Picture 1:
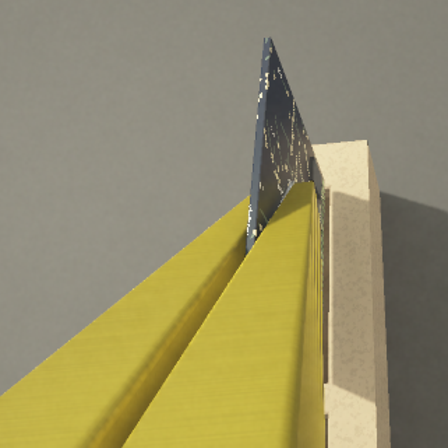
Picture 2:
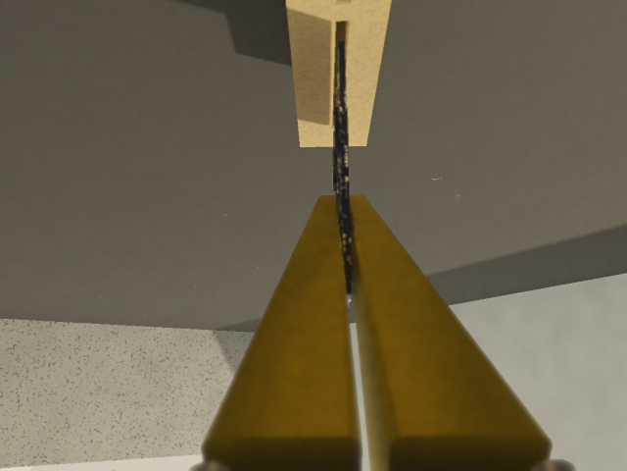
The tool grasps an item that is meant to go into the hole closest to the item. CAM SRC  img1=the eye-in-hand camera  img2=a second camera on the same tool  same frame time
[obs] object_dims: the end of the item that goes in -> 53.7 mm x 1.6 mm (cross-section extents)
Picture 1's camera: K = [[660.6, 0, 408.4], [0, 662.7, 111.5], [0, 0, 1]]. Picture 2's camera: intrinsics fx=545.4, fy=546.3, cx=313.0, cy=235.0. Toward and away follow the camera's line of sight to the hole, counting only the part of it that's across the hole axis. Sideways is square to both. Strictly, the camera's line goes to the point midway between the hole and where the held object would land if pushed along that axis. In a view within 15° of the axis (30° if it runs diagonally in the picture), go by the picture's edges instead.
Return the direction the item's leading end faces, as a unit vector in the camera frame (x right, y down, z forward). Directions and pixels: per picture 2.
[-0.01, -0.96, 0.27]

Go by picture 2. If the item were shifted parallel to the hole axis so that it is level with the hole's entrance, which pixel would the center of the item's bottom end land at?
(338, 84)

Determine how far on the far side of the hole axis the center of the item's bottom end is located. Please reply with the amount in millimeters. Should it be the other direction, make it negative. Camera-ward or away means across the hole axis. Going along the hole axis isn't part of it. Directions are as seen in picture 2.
0.5

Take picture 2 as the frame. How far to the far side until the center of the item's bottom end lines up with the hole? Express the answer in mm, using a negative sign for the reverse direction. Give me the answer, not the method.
-0.5

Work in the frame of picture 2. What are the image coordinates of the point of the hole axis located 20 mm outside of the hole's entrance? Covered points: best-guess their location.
(339, 145)

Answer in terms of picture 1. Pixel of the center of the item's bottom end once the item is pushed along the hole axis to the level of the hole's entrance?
(323, 275)

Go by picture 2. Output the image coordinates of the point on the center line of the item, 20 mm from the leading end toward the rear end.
(340, 160)

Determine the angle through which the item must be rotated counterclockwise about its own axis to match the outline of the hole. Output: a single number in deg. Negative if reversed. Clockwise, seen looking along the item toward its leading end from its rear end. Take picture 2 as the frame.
0

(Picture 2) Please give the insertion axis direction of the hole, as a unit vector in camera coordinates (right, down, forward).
[-0.01, -0.96, 0.28]

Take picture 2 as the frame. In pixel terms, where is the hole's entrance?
(338, 83)

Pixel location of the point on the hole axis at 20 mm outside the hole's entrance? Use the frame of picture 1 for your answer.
(308, 246)

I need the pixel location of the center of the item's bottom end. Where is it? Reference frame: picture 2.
(338, 97)

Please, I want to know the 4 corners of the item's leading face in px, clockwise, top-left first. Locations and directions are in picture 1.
(319, 183), (324, 182), (322, 370), (315, 371)

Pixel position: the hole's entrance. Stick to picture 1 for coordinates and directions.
(323, 276)

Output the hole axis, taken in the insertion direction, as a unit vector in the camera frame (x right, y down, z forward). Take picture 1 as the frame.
[0.08, 0.57, 0.82]

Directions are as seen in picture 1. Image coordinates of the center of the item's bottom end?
(320, 268)
